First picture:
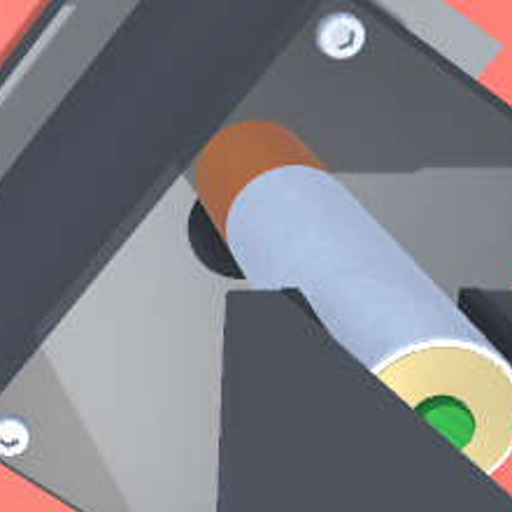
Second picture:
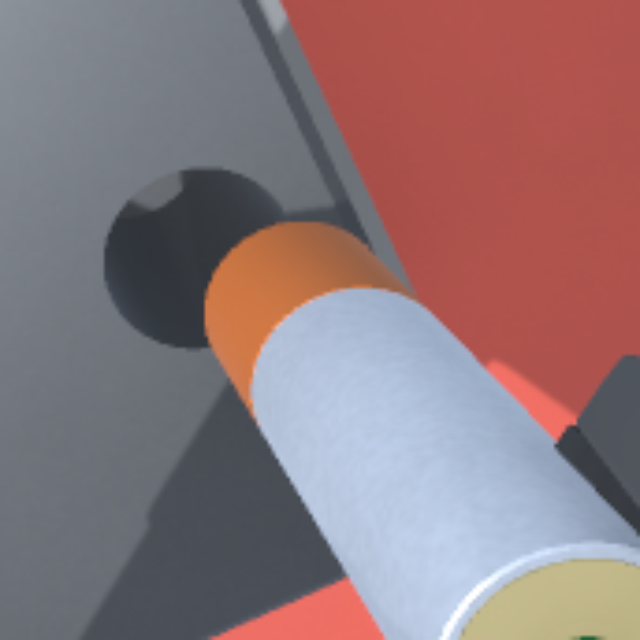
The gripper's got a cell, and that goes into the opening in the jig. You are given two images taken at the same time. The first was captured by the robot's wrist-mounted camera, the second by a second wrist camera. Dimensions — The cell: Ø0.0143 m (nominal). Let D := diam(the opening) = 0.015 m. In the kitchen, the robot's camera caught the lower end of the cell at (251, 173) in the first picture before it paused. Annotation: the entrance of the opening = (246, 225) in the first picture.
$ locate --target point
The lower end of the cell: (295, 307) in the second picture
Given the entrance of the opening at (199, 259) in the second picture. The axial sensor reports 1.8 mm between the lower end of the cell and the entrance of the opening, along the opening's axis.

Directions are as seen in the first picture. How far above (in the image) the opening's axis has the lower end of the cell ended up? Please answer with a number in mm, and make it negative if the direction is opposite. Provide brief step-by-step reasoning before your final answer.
Tip at (251, 173), opening at (246, 225)
Gap along the axis ≈ 1.8 mm
Pushed straight in, it lands at (247, 168)
Its miss has a component of 58.0 px up in the image
Scale that way ≈ 7.36 px/mm
Offset = 58.0 / 7.36 = 7.9 mm
Final answer: 7.9
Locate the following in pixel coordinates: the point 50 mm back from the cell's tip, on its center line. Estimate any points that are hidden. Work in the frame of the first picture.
(437, 420)
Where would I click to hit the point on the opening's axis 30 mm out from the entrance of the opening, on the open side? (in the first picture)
(332, 356)
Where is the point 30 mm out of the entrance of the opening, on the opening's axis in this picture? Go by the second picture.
(309, 425)
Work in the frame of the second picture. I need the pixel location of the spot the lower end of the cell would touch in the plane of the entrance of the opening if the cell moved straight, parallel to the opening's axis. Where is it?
(289, 298)
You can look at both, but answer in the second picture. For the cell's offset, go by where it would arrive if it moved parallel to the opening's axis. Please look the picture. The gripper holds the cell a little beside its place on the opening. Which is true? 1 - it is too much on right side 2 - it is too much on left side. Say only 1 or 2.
1
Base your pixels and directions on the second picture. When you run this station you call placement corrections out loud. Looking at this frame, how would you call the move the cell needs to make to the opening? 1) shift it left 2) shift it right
1
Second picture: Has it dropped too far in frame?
Yes
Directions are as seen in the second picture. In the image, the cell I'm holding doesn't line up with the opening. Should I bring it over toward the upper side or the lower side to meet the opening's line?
upper
